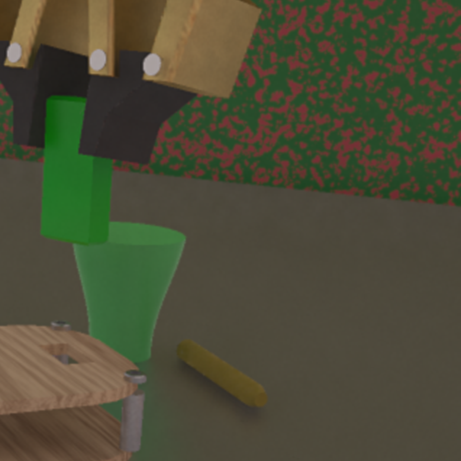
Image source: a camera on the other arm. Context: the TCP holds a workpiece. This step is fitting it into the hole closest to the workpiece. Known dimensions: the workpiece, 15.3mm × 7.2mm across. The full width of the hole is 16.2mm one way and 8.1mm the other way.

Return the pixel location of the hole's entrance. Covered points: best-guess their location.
[66, 353]

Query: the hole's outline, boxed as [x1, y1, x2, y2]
[38, 343, 94, 364]

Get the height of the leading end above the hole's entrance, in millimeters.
29

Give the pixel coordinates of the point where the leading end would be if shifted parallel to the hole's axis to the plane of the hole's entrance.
[66, 354]

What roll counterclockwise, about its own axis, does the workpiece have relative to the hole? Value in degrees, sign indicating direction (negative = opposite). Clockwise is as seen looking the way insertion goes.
24

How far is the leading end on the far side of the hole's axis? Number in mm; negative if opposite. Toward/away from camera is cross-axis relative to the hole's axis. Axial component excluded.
-1

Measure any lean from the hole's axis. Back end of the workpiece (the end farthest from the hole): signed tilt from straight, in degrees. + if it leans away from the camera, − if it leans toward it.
2°

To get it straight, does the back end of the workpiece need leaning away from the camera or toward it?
Toward the camera

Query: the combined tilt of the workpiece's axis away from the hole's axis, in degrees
2

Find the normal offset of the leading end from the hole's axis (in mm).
1
